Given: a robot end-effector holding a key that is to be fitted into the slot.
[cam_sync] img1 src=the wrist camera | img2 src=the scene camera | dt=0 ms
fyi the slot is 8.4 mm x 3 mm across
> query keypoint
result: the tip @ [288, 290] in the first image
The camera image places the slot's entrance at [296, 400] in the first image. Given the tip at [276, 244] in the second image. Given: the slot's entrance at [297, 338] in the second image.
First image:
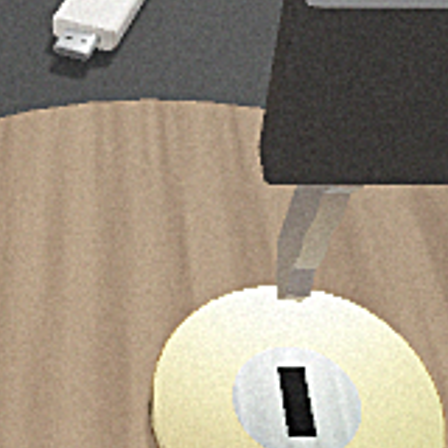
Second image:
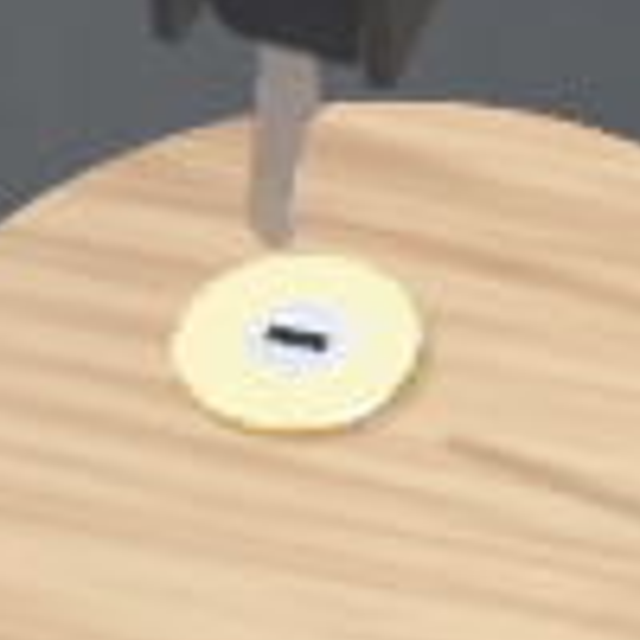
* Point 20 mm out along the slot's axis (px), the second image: [285, 219]
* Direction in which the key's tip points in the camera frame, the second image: [-0.10, 0.66, 0.75]
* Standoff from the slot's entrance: 18.6 mm
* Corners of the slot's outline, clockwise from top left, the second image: [269, 323], [332, 336], [324, 352], [261, 340]
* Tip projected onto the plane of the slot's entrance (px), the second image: [288, 354]
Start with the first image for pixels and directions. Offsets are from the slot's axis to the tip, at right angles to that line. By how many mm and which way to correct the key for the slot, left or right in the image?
2.9 mm right
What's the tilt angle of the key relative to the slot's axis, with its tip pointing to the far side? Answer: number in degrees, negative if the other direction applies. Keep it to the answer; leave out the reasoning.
+6
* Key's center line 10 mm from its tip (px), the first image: [310, 232]
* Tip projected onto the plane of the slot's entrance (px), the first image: [267, 400]
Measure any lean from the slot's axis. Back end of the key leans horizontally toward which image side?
Right
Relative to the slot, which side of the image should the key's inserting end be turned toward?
Right
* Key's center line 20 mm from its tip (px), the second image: [288, 116]
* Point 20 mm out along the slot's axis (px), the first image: [322, 281]
